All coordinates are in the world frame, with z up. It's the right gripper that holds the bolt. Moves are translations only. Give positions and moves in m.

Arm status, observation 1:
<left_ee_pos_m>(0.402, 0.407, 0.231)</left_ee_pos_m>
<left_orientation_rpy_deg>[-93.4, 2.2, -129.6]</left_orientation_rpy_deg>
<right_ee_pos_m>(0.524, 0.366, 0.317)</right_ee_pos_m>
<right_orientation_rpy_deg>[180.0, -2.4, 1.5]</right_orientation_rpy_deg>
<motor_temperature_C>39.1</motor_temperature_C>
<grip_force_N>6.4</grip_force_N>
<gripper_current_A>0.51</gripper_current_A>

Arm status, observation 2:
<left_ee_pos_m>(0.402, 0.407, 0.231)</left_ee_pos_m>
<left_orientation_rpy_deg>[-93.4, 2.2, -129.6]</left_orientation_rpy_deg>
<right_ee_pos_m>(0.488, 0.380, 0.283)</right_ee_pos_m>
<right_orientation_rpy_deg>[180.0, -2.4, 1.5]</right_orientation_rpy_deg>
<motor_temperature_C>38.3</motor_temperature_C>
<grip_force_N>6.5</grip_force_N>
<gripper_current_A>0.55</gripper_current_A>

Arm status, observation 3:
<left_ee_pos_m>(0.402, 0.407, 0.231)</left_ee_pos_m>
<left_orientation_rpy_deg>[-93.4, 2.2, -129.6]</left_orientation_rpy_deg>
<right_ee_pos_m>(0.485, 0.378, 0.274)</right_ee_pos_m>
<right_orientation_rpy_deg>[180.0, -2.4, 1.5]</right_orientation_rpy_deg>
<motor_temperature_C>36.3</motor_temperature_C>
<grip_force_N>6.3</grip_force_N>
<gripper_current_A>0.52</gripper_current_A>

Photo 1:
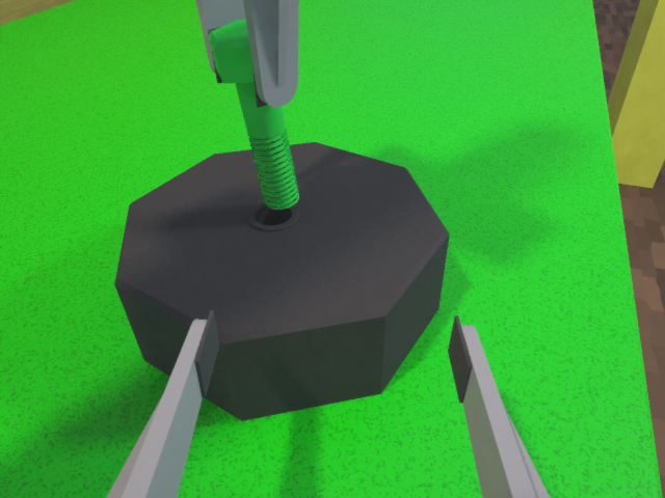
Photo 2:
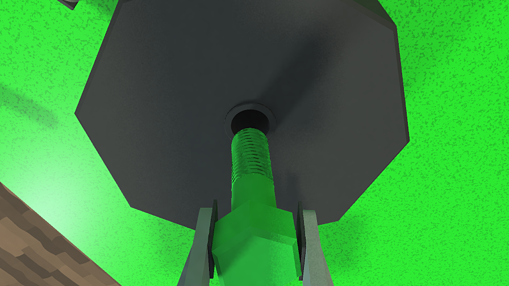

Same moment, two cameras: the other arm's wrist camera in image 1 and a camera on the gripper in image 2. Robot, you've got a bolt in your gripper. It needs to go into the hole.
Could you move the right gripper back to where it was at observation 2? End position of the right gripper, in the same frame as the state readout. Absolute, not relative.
(0.488, 0.380, 0.283)
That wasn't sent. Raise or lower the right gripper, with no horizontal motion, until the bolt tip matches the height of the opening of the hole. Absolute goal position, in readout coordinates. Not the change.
(0.485, 0.378, 0.268)
